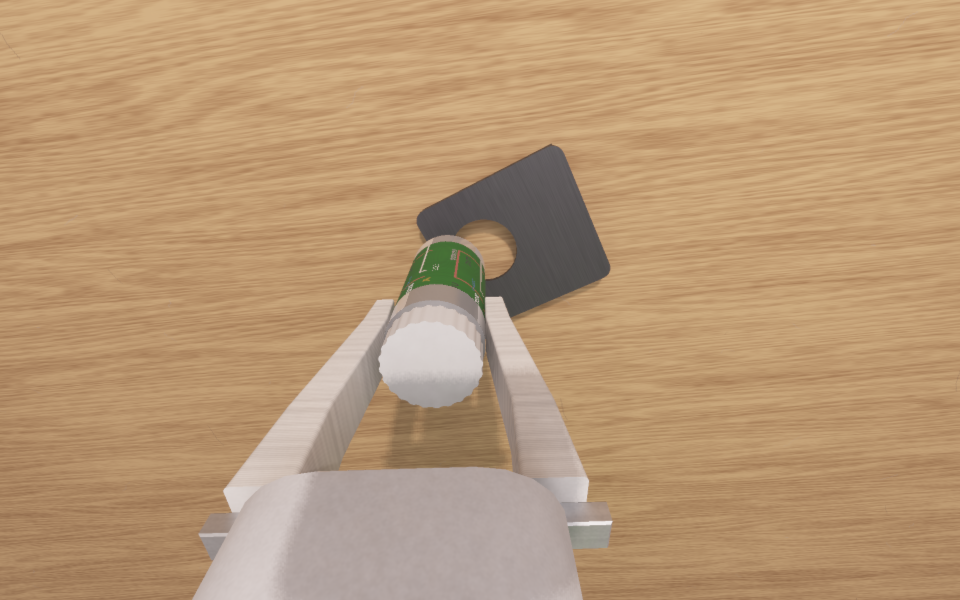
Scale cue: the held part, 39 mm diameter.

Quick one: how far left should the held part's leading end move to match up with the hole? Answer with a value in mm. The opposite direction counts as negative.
-18.5
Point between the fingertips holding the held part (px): [440, 317]
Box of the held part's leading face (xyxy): [417, 237, 481, 296]
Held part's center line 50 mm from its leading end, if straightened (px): [438, 312]
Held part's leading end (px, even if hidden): [449, 268]
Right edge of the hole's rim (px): [516, 256]
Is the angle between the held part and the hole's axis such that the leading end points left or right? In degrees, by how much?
Left, 1 degree
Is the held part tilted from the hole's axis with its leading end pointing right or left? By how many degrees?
Left, 1 degree
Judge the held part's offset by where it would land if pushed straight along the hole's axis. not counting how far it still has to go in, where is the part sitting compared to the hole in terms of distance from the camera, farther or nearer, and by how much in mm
nearer, 1.9 mm
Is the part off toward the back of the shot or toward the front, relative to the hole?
Toward the front
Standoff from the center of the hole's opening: 39.1 mm
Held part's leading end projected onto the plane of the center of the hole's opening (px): [455, 243]
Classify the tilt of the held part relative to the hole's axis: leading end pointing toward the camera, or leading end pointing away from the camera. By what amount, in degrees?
Away, 1 degree
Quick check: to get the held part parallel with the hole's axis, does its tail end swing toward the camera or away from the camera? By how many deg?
Away, 1 degree
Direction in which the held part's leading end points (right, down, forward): [0.00, -0.44, 0.90]
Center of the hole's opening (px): [484, 251]
